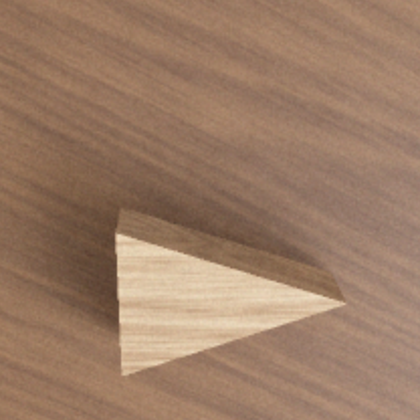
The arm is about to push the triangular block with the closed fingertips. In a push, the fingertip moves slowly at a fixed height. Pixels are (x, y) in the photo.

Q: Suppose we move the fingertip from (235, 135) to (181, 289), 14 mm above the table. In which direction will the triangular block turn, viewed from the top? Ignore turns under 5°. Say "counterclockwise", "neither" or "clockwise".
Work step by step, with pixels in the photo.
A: In the photo, it goes mostly down.
The center of mass is at (194, 289).
The push's line passes left of the center of mass.
Pushing down, left of the center of mass, turns it counterclockwise.
Answer: counterclockwise
